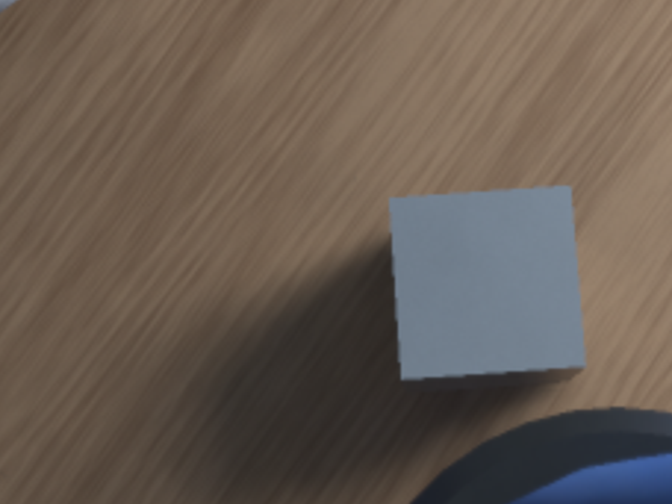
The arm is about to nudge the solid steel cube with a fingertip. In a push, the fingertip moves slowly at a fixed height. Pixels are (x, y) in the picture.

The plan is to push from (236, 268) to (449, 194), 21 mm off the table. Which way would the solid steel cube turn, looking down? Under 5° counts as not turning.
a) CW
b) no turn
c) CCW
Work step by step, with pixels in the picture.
In the picture, it goes mostly right.
The center of mass is at (483, 294).
The push's line passes above the center of mass.
Pushing right, above the center of mass, turns it clockwise.
Answer: a
